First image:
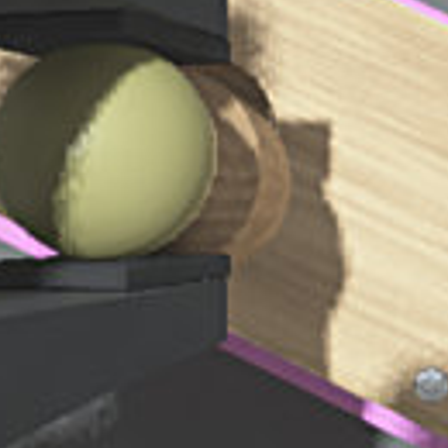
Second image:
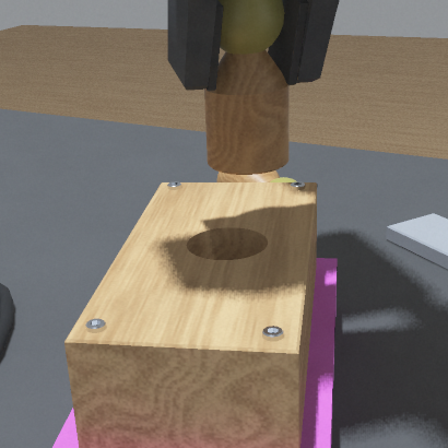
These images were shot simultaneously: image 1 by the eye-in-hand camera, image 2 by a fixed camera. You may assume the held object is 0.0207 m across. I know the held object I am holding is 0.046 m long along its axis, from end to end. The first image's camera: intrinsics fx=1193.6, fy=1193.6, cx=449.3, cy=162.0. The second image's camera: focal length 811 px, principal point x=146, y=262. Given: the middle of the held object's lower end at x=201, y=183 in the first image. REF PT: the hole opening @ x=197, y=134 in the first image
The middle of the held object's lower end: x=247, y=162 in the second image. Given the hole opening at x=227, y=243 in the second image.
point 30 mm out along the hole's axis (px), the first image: x=133, y=100
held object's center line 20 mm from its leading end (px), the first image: x=155, y=168
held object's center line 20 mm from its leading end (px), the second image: x=246, y=84
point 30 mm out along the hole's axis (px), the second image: x=222, y=130
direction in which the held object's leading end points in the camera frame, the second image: [0.07, 0.91, 0.42]
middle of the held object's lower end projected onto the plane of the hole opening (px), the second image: x=249, y=231
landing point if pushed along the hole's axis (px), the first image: x=234, y=194

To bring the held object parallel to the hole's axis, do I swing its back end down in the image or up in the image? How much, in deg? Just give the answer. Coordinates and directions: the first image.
0°

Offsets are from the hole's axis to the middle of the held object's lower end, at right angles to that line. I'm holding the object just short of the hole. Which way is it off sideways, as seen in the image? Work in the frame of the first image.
Right.

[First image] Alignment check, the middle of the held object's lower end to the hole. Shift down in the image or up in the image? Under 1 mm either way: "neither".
up

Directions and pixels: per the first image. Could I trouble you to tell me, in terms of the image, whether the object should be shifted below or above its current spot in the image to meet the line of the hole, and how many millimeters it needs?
Above, 8.0 mm
